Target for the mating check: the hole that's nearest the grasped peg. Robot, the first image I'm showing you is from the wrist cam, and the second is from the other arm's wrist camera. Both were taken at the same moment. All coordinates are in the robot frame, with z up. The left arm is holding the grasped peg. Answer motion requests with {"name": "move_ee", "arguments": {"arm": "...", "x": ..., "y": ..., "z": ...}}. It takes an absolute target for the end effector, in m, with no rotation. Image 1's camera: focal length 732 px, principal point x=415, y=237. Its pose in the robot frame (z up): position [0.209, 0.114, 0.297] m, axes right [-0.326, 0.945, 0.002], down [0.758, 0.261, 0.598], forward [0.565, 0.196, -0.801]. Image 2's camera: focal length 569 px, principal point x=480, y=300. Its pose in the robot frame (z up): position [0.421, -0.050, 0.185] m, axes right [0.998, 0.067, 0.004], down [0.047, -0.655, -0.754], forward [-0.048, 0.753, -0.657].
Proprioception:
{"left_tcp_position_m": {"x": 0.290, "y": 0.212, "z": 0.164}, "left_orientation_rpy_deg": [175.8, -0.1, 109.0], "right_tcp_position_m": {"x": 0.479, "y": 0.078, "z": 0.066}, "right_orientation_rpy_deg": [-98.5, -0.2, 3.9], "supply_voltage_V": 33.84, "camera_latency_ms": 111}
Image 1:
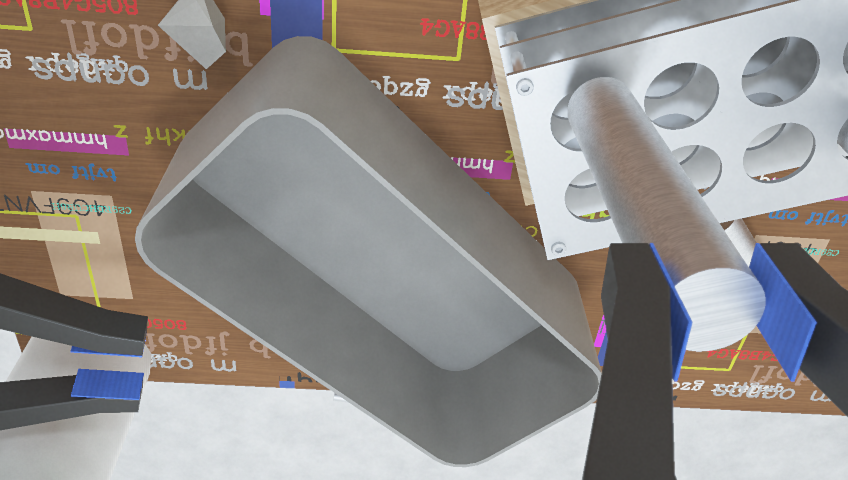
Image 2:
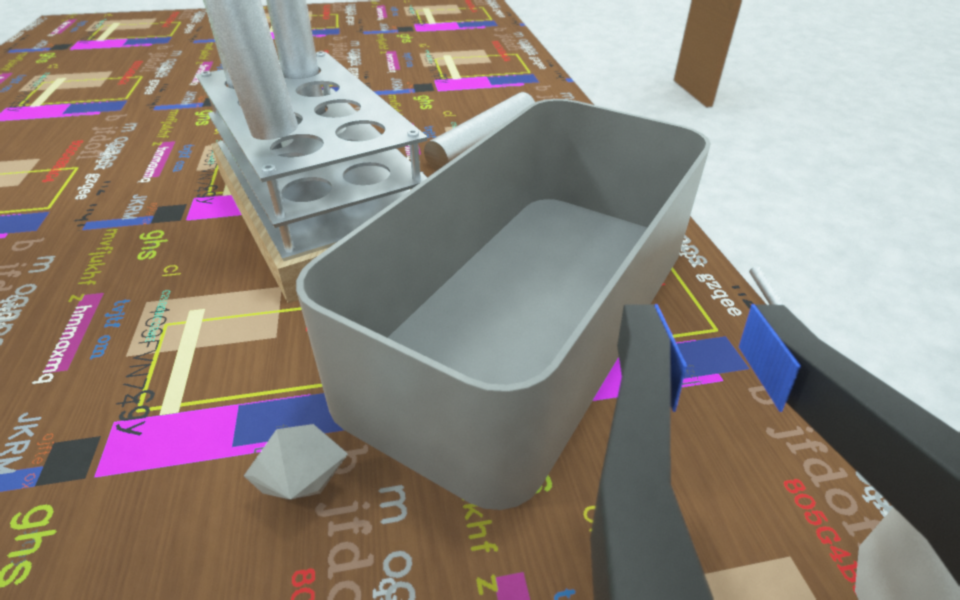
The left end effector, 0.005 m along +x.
{"name": "move_ee", "arguments": {"arm": "left", "x": 0.295, "y": 0.212, "z": 0.164}}
